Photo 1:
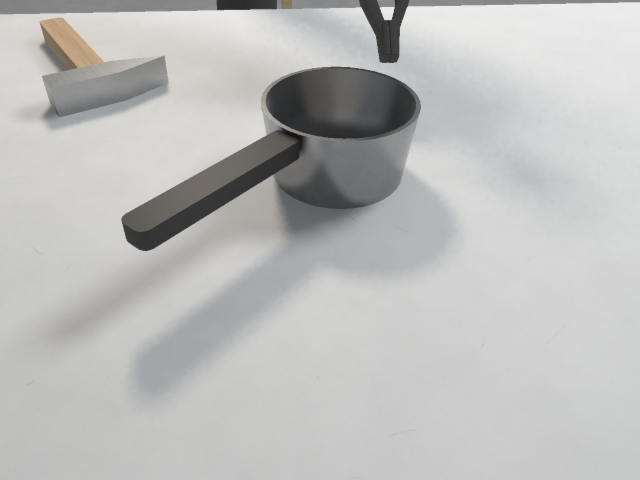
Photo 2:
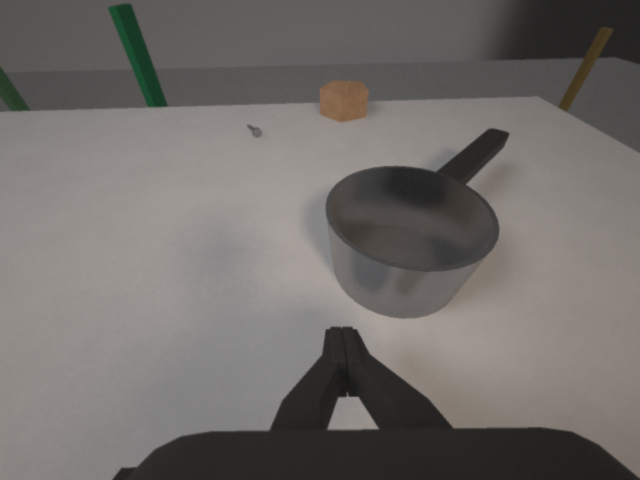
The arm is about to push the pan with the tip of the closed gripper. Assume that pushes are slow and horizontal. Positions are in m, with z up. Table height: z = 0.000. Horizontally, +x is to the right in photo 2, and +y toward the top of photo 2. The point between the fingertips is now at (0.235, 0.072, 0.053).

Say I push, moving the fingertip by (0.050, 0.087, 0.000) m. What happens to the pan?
It slides along with almost no turn.

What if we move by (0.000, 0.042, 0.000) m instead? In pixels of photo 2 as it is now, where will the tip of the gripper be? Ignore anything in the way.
(337, 275)

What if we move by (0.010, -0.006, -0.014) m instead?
(359, 365)

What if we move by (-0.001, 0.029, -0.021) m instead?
(336, 313)

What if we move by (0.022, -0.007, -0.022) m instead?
(381, 371)

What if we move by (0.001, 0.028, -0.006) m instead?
(339, 301)

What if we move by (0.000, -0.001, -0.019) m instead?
(340, 360)
